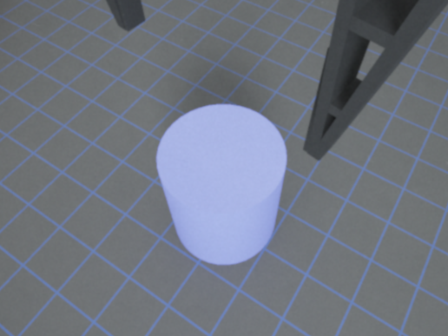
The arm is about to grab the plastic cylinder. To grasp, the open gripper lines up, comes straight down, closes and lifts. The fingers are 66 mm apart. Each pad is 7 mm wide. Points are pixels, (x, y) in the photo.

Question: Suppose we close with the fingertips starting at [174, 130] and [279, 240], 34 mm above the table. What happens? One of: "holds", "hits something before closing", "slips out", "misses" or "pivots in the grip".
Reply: holds
